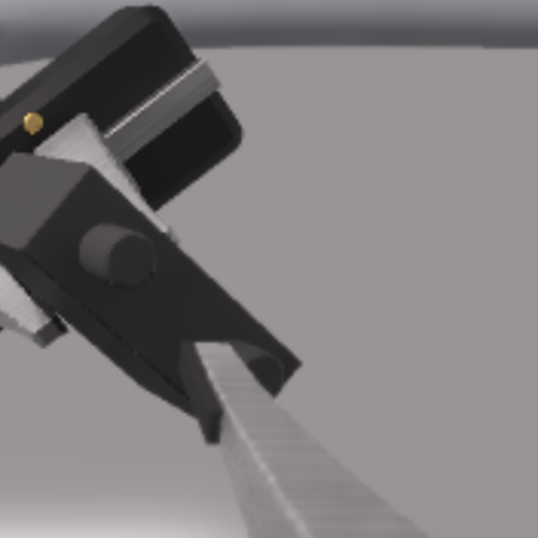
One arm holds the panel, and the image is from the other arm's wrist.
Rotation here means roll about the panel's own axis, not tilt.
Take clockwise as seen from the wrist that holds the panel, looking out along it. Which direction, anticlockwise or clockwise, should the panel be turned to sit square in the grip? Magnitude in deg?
11.1° anticlockwise

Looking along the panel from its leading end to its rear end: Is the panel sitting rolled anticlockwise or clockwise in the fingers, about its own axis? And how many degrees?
11.1° anticlockwise

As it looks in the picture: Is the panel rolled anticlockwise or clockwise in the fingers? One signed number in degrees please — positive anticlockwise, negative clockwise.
11.1

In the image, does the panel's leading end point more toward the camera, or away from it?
Toward

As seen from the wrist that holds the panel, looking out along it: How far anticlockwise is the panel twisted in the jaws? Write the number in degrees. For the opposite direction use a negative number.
-11.1
